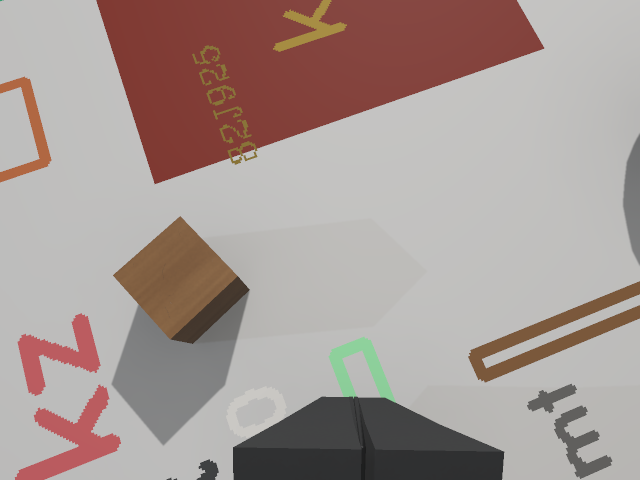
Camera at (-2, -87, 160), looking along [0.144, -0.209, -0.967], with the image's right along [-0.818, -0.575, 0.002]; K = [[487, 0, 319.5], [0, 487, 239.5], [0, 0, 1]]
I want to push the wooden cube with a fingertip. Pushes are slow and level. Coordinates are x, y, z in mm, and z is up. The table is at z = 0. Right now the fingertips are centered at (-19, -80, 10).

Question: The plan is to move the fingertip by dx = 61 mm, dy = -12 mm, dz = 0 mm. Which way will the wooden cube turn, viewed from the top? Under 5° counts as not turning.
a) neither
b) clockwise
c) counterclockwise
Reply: c

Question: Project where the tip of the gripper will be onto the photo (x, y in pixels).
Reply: (212, 269)

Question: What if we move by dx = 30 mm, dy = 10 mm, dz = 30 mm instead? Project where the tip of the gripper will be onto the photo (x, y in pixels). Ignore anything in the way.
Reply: (230, 395)

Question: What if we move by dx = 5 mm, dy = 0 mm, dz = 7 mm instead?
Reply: (338, 414)
